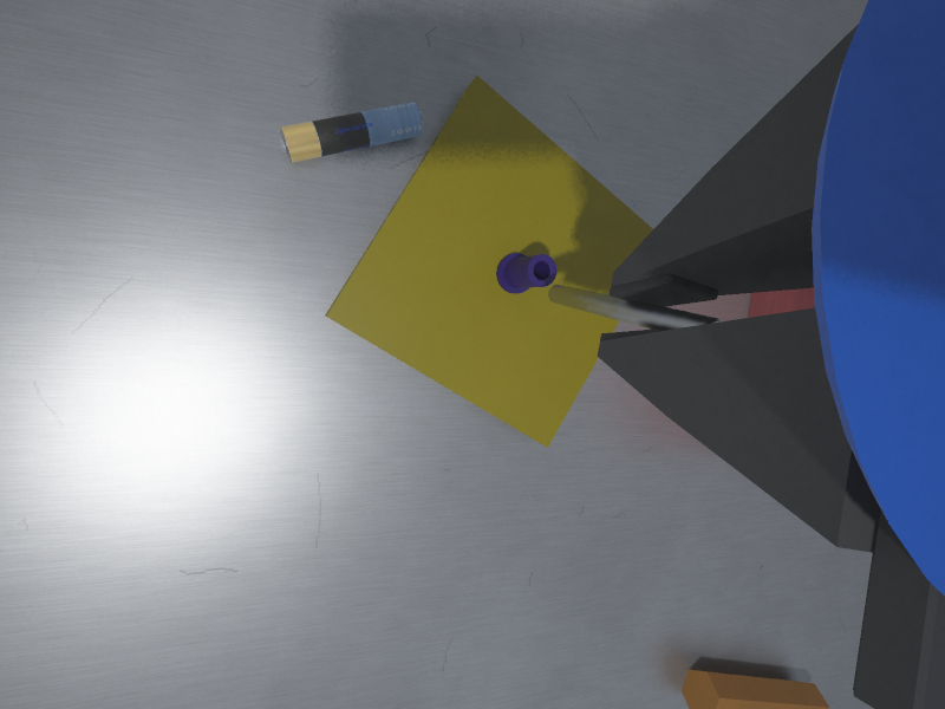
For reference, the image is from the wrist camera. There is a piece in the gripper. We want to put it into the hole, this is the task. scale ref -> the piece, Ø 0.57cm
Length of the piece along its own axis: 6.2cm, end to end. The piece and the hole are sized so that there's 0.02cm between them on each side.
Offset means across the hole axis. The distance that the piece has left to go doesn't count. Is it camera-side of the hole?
Yes.
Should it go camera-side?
No.
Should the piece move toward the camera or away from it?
away
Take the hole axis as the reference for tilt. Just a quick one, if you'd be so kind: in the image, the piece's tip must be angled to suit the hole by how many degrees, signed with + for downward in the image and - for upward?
+8°
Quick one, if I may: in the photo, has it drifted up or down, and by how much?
Down, 7.4 mm
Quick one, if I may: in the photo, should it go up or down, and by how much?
Up, 7.4 mm
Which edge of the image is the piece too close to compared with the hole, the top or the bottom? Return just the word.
bottom
